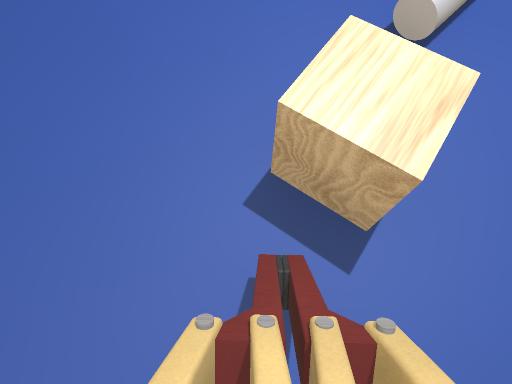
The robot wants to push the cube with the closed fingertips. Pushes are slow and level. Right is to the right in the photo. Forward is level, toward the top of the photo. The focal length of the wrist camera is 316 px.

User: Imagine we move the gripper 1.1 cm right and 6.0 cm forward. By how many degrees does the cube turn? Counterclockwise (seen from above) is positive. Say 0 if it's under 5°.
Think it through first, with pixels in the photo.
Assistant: The push goes from (280, 272) to (299, 144).
In the photo, it goes mostly up.
The center of mass is at (359, 130). Projected to the push's height, it's at (350, 148).
The push's line passes left of the center of mass.
Pushing up, left of the center of mass, turns it clockwise.
Answer: -22

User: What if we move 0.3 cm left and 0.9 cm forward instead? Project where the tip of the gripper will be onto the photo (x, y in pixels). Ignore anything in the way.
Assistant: (271, 249)
